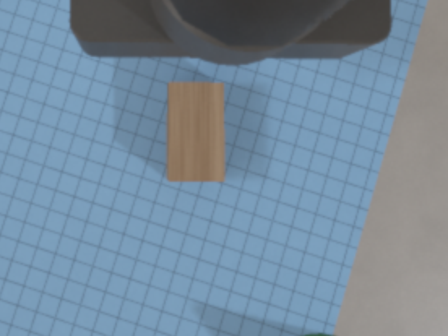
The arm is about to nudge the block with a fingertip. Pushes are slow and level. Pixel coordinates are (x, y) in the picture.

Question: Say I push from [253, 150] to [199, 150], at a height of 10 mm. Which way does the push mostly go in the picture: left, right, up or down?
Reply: left

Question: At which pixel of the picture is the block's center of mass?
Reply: [194, 131]

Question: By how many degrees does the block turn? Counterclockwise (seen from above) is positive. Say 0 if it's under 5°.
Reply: -31
